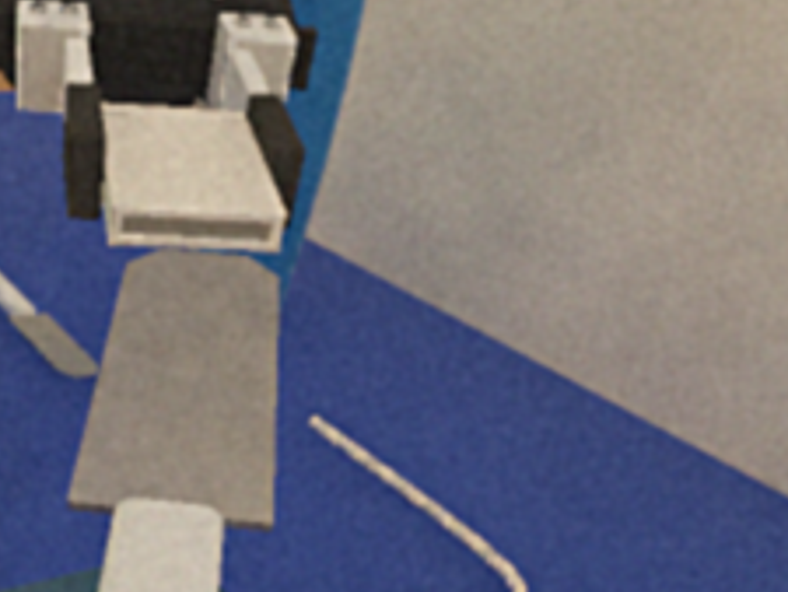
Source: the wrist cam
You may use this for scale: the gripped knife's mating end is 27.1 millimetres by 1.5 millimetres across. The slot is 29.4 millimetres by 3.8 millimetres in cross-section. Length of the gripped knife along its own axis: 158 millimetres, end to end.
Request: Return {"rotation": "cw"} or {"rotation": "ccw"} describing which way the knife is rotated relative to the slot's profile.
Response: {"rotation": "ccw"}

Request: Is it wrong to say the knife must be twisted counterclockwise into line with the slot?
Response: Yes

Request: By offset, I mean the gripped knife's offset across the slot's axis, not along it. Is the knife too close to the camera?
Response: Yes.

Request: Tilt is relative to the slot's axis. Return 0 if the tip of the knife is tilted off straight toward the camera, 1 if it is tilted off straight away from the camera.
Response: 1

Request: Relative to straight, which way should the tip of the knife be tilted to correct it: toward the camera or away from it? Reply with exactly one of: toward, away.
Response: toward

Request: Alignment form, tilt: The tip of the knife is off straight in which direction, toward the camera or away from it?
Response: The tip is off straight by 4° away from the camera.

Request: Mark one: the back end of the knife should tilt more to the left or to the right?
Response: right
